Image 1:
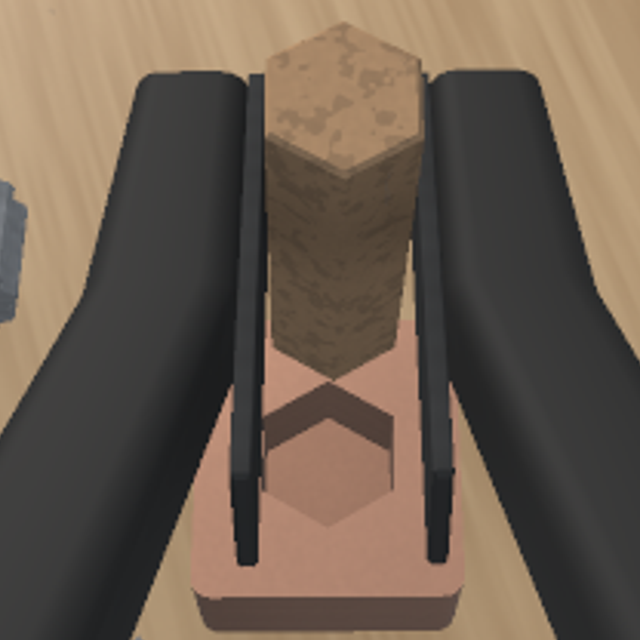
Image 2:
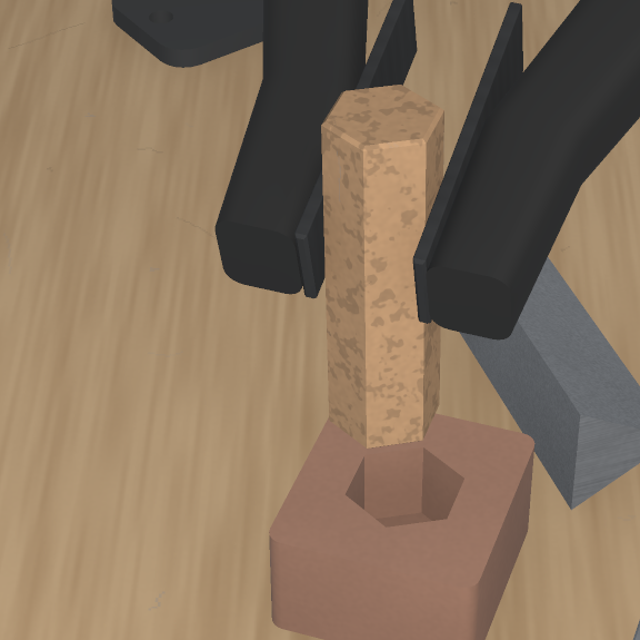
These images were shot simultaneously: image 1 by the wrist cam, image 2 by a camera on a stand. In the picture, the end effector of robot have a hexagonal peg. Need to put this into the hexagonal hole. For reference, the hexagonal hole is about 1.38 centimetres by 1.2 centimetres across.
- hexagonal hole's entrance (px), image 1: (328, 452)
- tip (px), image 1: (333, 315)
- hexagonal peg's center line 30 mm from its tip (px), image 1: (341, 149)
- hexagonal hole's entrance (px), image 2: (405, 486)
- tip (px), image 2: (384, 415)
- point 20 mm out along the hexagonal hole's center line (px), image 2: (408, 350)
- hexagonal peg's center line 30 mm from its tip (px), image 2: (383, 180)
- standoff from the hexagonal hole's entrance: 16.2 mm
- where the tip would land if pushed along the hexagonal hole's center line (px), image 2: (382, 525)
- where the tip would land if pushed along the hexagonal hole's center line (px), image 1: (333, 383)
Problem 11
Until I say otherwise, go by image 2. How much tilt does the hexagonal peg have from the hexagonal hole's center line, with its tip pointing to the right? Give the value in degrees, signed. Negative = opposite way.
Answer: 1
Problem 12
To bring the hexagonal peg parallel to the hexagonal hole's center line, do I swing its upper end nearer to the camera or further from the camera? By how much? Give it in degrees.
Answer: nearer, 1 deg
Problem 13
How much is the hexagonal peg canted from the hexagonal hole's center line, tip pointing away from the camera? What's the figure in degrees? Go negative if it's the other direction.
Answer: -1
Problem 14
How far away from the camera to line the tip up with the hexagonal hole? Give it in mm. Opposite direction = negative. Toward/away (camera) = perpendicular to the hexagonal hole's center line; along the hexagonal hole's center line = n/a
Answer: 6.3
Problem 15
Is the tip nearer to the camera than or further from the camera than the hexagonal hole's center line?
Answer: nearer
